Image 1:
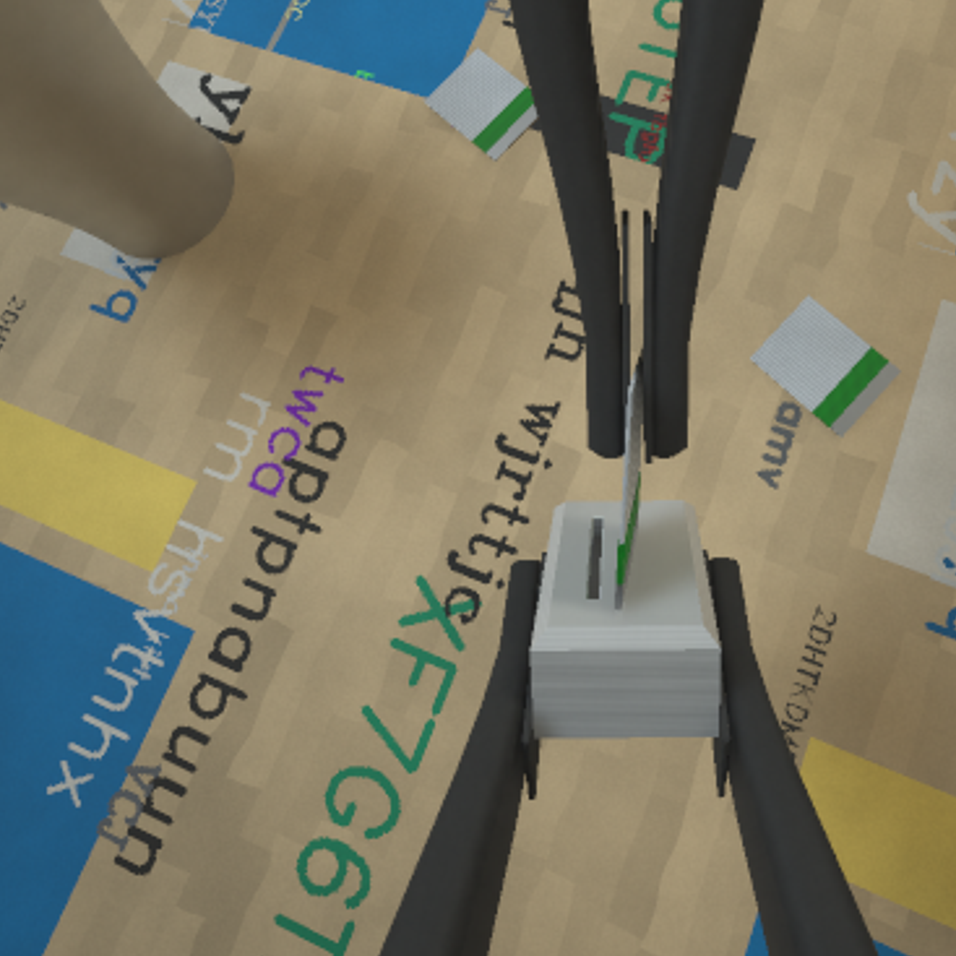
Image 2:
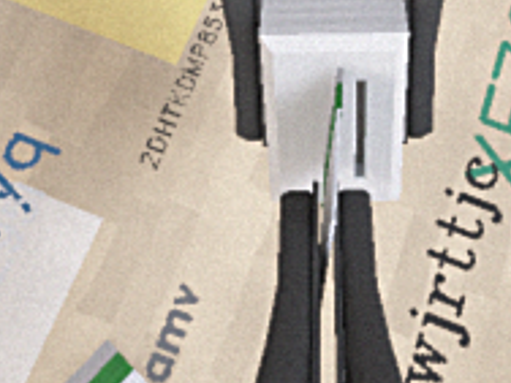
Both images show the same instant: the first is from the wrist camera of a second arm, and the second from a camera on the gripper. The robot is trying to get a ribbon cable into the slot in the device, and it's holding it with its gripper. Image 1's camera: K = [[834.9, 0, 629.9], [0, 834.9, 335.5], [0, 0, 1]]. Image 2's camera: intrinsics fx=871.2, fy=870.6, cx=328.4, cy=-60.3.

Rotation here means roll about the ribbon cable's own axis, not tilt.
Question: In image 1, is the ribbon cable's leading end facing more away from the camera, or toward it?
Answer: away
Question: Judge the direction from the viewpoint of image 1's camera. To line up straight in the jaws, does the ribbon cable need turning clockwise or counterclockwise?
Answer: counterclockwise
